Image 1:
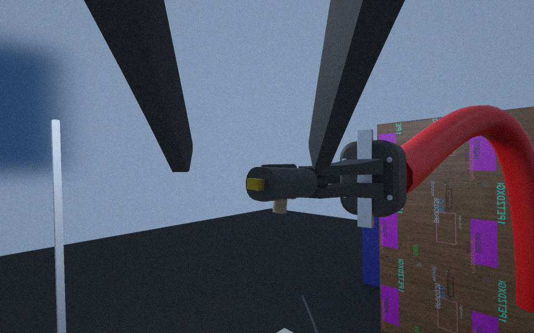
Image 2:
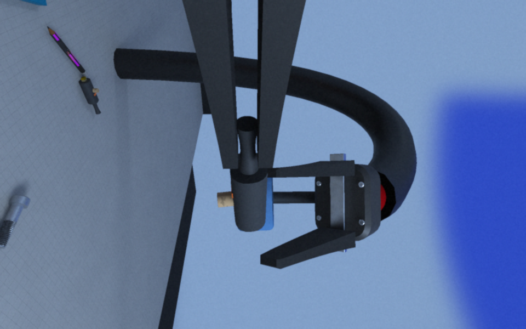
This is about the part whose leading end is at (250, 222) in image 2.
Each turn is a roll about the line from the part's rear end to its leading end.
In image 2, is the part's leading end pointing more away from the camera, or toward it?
Away
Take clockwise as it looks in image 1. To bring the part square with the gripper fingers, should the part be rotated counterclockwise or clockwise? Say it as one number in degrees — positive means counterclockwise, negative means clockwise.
5
